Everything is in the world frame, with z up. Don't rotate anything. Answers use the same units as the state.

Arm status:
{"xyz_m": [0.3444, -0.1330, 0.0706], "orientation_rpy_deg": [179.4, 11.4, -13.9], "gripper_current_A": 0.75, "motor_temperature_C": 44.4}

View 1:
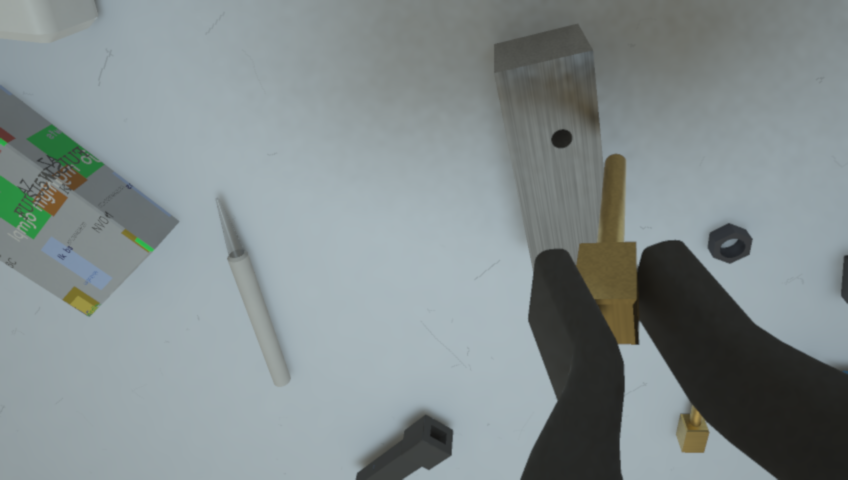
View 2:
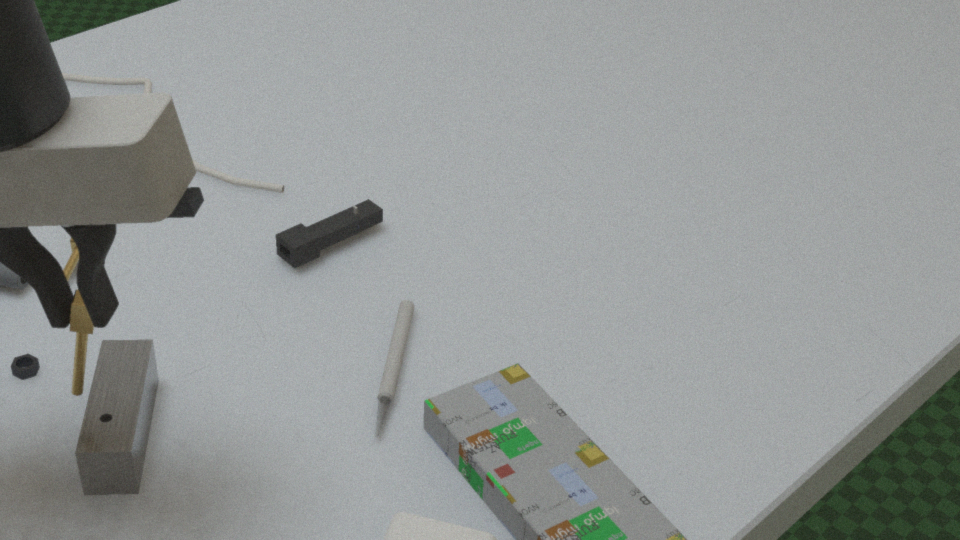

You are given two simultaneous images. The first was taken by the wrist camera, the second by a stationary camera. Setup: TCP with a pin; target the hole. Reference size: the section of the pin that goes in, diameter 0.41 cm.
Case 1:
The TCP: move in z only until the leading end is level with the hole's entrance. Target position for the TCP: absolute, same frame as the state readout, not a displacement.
[0.3444, -0.1330, 0.0592]
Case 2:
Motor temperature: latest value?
44.4 C
